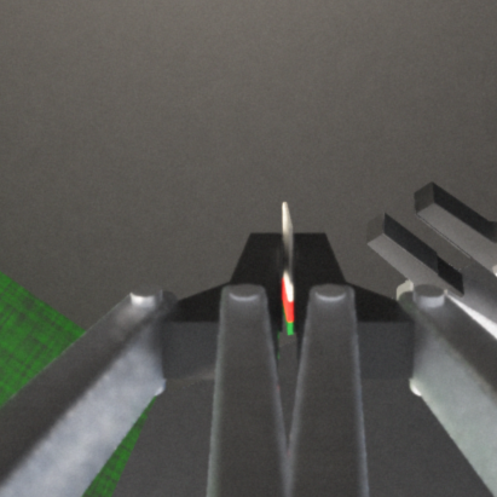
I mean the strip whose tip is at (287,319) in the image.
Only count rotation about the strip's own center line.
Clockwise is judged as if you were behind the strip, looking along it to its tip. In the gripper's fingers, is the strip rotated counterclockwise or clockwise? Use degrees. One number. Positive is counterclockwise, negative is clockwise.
8.3
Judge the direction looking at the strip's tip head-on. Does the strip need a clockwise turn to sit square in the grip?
No
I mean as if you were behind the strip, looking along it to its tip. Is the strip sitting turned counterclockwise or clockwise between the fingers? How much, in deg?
8.3° counterclockwise
